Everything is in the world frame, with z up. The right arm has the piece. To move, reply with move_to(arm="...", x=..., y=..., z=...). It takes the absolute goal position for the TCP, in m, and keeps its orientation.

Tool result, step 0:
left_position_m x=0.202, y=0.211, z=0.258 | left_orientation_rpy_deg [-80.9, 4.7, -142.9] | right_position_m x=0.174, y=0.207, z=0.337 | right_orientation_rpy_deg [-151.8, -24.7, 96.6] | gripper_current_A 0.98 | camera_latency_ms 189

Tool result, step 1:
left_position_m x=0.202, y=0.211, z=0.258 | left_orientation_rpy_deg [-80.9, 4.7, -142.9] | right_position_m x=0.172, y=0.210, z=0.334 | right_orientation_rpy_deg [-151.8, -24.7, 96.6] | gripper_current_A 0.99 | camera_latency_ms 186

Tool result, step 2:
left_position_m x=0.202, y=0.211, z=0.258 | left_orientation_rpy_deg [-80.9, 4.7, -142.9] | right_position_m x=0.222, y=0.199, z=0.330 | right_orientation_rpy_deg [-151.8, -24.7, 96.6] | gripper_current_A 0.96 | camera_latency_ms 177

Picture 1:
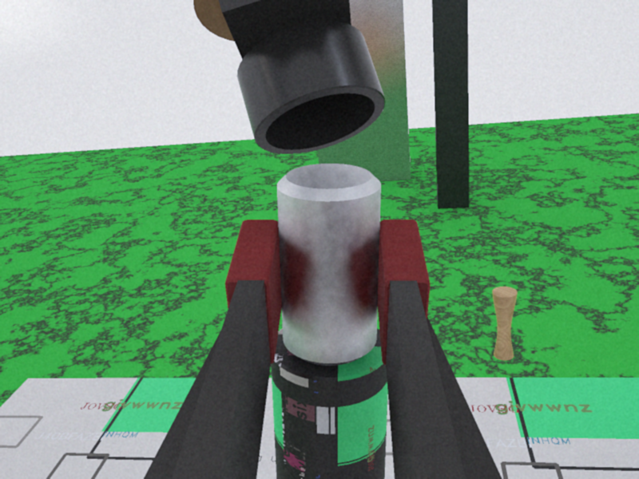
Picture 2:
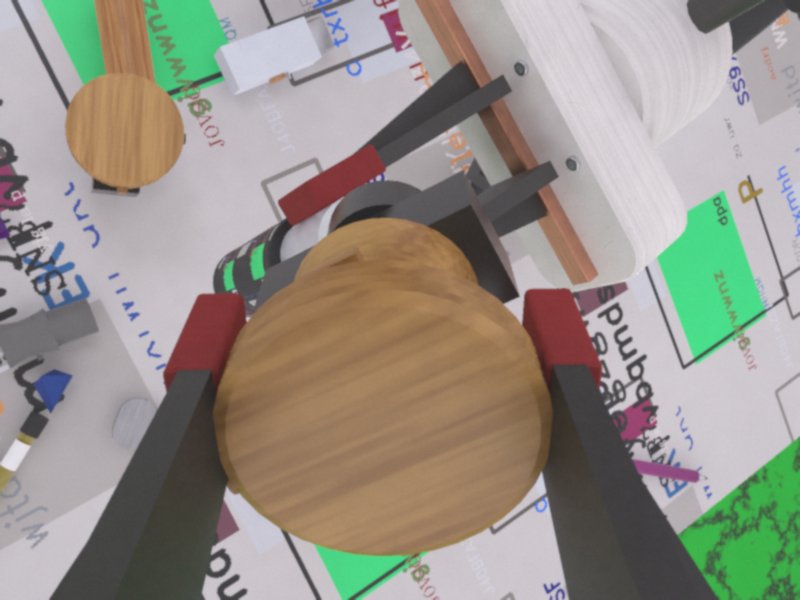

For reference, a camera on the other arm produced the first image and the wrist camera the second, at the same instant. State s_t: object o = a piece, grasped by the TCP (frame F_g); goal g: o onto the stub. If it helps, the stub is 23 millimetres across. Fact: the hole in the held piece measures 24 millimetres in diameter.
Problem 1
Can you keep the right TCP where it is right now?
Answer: move_to(arm="right", x=0.222, y=0.199, z=0.330)
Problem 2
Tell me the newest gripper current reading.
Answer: 0.96 A
